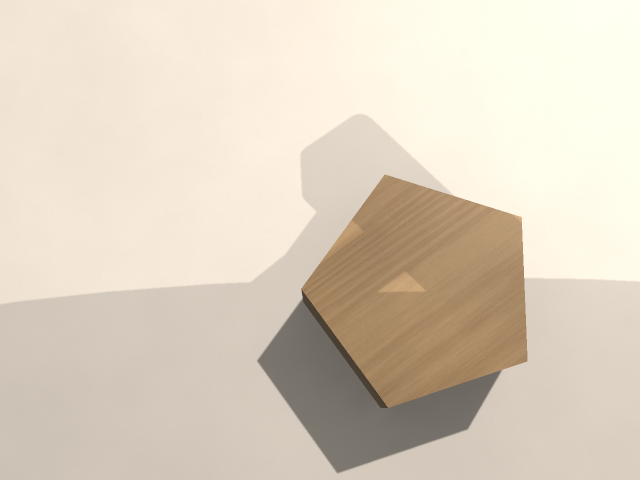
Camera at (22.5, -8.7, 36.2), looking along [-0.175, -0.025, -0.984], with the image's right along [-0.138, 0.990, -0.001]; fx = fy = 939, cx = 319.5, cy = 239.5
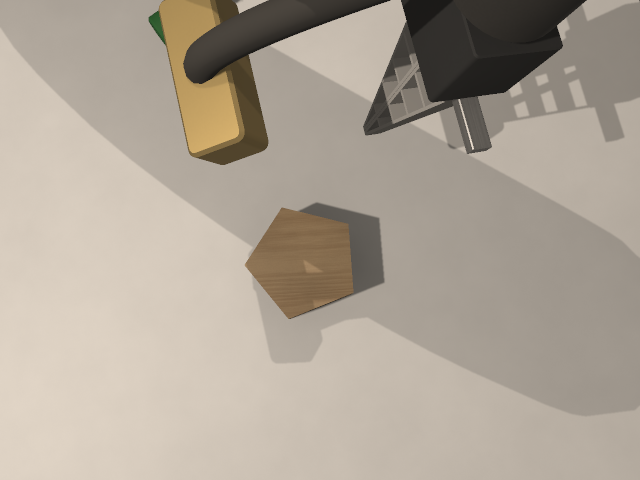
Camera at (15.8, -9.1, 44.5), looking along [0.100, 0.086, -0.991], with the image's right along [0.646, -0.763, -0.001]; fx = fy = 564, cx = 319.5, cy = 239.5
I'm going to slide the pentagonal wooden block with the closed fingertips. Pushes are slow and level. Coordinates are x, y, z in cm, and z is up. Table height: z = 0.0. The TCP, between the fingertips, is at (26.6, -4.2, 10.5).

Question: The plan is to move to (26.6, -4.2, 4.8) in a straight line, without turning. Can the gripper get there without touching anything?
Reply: Yes.
